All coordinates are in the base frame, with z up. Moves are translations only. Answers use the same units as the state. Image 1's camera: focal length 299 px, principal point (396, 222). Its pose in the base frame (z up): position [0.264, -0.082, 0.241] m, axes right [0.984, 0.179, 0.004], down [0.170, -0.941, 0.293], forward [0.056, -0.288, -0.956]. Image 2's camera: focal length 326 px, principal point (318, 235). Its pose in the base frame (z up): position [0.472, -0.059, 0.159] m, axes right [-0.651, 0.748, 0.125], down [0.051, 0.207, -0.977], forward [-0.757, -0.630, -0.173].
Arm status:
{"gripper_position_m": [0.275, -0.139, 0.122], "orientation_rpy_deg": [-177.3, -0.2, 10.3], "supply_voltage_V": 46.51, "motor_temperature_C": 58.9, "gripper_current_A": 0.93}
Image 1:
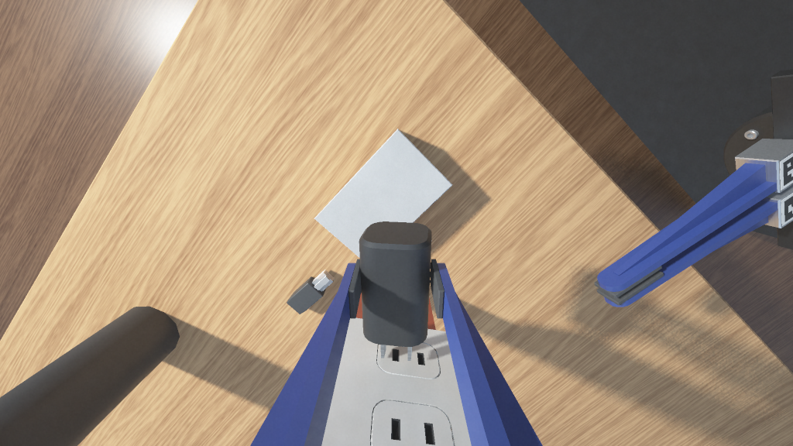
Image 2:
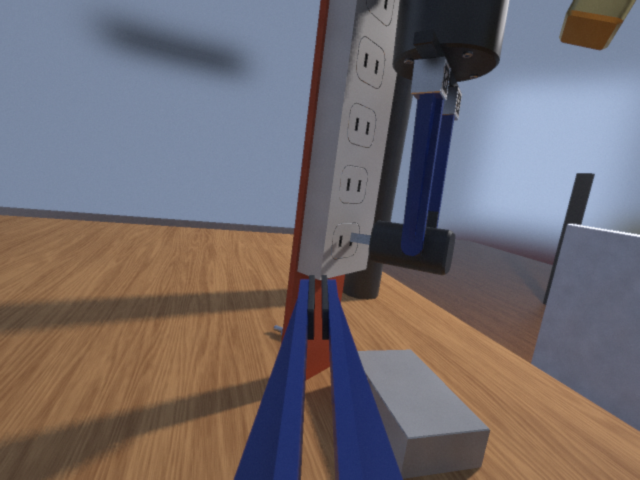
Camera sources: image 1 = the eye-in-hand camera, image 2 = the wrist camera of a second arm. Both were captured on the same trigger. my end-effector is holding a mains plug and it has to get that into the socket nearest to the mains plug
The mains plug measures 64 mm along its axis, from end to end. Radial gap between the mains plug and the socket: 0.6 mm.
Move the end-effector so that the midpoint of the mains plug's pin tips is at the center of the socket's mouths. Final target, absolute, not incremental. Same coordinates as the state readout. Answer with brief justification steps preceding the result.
Now at [0.275, -0.139, 0.122]
Move by [0.006, -0.002, -0.002]
x: 0.275 + 0.006 = 0.281
y: -0.139 - 0.002 = -0.141
z: 0.122 - 0.002 = 0.120
Answer: [0.281, -0.141, 0.120]
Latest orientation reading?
[-177.3, -0.2, 10.3]
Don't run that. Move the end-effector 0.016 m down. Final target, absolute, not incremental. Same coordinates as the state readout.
[0.275, -0.139, 0.106]
